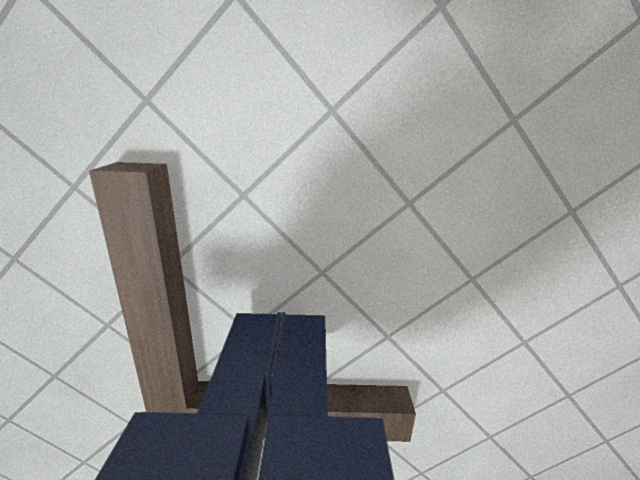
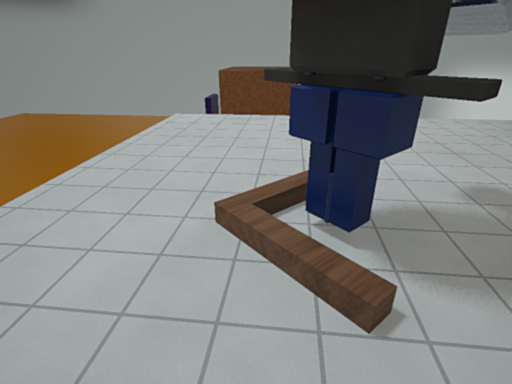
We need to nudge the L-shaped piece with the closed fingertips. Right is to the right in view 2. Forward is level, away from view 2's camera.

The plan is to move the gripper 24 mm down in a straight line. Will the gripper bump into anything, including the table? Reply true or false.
true
